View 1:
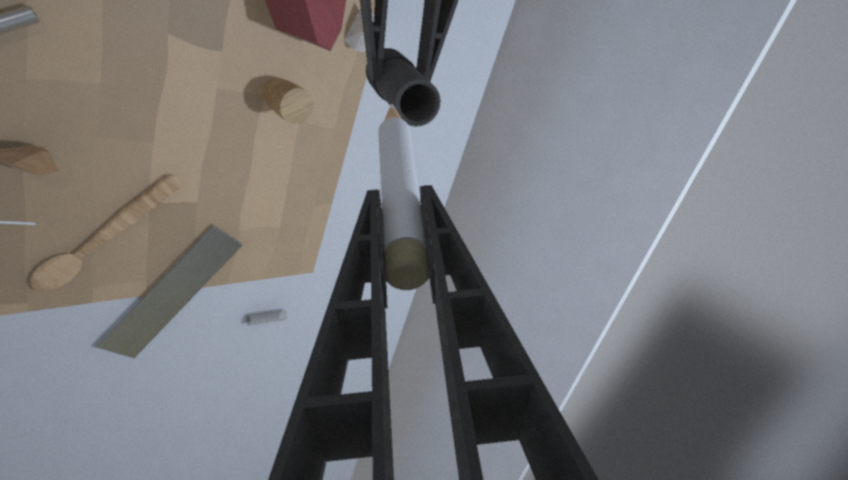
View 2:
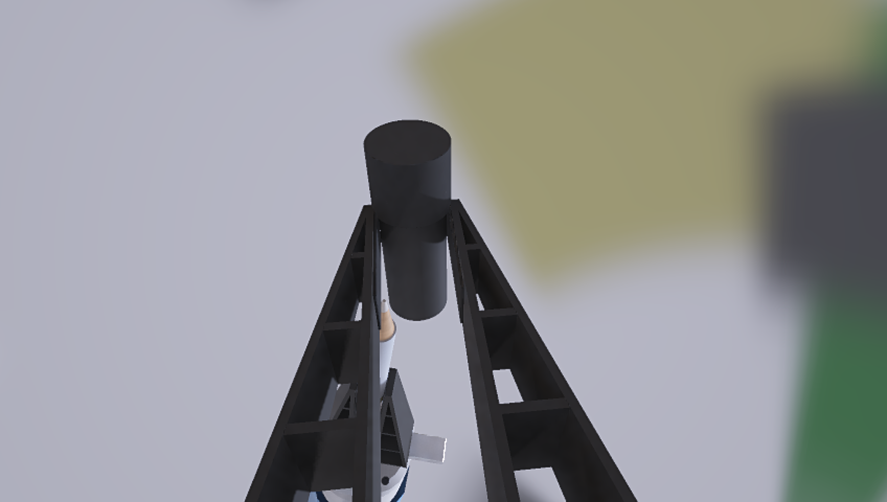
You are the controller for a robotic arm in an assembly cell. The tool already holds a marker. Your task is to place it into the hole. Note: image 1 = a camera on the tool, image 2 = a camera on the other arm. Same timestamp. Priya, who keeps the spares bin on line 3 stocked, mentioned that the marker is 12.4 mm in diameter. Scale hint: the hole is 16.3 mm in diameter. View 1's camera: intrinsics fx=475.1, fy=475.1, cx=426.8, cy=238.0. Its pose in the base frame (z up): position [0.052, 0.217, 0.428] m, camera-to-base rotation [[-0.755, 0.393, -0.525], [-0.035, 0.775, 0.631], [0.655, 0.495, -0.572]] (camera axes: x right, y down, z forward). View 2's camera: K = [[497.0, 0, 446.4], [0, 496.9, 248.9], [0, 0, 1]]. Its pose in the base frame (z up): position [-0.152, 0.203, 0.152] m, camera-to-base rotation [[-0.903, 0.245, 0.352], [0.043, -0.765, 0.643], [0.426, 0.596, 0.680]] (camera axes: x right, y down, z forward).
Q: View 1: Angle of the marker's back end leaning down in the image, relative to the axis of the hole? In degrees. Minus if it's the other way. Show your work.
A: Leading end at (391, 105)
50 mm back along its center line: (398, 173)
If it were straight, that would be at (424, 147)
The difference has a component of 25.2 px down in the image
At about 2.71 px/mm, that's 25.2 / 2.71 = 9.3 mm
Its back end leans asin(9.3 / 50) = 11° that way, so its leading end points up in the image
Answer: 11
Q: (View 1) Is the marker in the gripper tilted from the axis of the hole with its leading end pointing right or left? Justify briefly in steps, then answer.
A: Leading end at (391, 105)
50 mm back along its center line: (398, 173)
If it were straight, that would be at (424, 147)
The difference has a component of 25.5 px left
At about 2.83 px/mm, that's 25.5 / 2.83 = 9.0 mm
Its back end leans asin(9.0 / 50) = 10° that way, so its leading end points right
Answer: right
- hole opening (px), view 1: (418, 103)
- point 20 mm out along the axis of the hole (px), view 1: (431, 117)
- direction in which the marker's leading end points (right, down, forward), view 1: [-0.10, -0.68, 0.73]
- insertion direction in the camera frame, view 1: [-0.28, -0.51, 0.81]
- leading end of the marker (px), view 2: (384, 300)
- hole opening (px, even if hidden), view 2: (418, 298)
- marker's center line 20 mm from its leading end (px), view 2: (380, 326)
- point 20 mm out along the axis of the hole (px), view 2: (420, 333)
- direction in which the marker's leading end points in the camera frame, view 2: [0.17, -0.58, -0.80]
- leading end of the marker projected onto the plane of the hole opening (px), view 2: (383, 298)
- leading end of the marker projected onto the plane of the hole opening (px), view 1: (390, 104)
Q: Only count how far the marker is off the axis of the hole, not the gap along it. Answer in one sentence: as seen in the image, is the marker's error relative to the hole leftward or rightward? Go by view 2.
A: Its error is leftward.
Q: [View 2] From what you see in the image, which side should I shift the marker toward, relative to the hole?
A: The right
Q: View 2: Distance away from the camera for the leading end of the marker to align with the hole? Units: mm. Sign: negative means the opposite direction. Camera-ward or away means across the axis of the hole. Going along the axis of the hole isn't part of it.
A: -1.7
